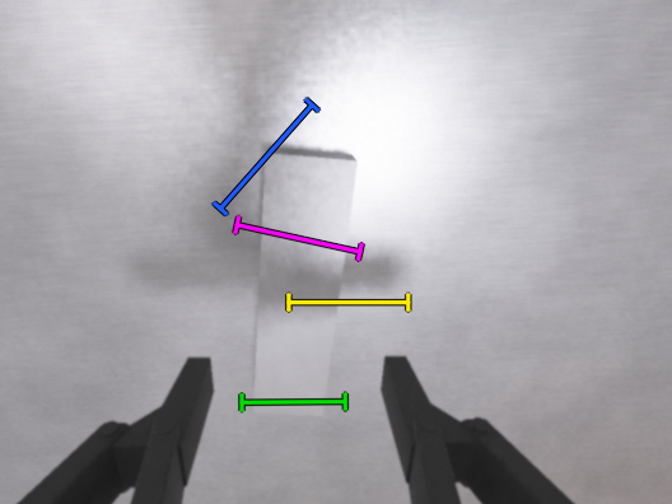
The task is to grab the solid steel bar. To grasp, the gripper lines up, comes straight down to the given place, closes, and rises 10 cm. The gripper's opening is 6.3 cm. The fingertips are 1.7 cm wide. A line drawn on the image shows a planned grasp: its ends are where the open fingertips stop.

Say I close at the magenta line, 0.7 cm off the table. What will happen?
It swings in the fingers, since they grip too far from its center of mass.
